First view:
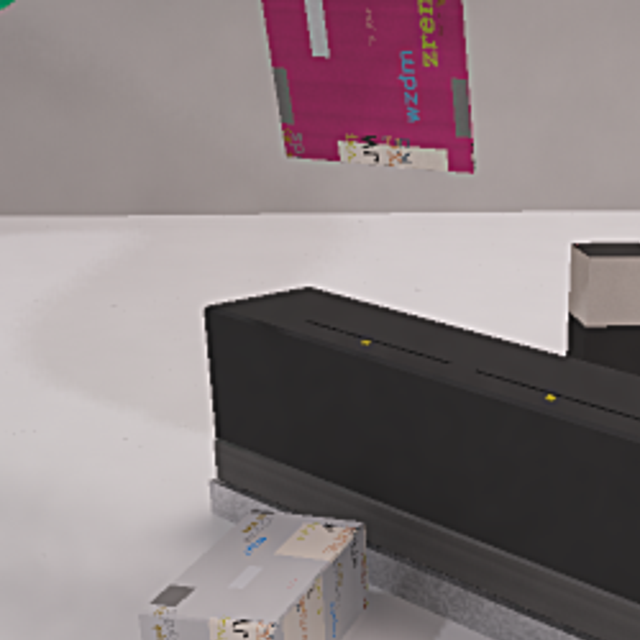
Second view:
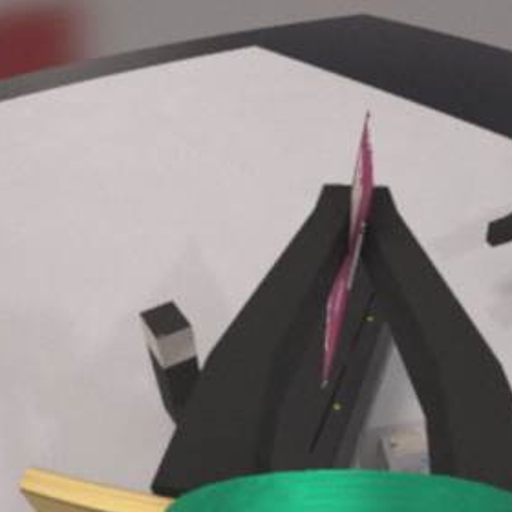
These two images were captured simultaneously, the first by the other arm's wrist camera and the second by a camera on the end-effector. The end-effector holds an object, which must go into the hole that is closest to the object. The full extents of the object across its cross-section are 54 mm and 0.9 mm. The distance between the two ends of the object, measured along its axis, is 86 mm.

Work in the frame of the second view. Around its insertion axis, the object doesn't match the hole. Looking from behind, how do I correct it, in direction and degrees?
Clockwise by 15°
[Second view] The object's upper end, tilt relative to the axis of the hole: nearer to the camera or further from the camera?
nearer
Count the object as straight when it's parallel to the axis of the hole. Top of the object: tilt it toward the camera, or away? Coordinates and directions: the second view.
Away
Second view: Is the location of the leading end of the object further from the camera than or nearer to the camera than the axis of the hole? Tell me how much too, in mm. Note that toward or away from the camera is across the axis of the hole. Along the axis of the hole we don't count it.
1.0 mm further
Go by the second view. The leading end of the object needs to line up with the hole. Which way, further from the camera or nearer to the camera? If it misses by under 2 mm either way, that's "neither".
neither
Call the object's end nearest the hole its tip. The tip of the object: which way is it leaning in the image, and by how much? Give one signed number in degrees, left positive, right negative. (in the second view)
8°
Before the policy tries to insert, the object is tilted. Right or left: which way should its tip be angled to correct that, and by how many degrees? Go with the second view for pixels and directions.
Right, 8 degrees
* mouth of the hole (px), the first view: (375, 341)
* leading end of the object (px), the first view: (378, 164)
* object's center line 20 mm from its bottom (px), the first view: (367, 78)
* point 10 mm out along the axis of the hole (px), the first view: (374, 303)
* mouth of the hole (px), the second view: (329, 405)
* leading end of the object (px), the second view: (327, 335)
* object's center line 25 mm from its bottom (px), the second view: (337, 290)
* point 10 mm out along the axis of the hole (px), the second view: (330, 391)
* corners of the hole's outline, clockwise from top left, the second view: (344, 365), (346, 366), (312, 451), (309, 450)
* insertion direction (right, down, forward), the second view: [-0.03, 0.91, 0.42]
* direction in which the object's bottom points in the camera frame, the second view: [-0.16, 0.88, 0.45]
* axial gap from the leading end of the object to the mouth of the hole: 44.1 mm
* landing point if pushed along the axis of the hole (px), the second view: (325, 403)
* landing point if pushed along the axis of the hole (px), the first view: (382, 340)
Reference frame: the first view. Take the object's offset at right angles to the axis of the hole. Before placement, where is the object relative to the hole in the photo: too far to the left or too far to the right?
It's too far to the right.
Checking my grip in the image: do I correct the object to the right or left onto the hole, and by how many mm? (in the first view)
Left, 1.9 mm
